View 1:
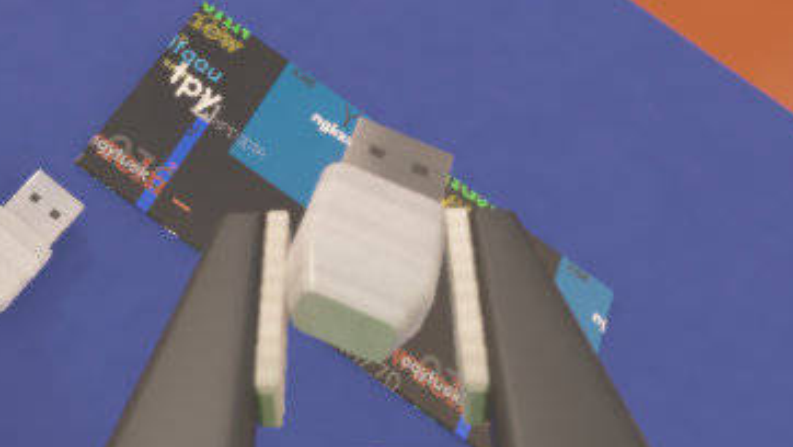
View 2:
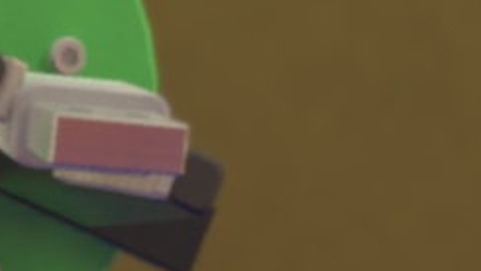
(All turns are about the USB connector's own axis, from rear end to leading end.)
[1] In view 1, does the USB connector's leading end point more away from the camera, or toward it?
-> Away
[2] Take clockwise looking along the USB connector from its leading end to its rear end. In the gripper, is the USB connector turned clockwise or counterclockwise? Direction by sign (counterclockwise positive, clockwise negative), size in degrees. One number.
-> 20
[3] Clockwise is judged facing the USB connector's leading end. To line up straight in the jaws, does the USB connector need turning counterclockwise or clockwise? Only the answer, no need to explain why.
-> Clockwise
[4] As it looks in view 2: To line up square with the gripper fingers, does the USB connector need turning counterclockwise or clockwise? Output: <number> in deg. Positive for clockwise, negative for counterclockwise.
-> 20
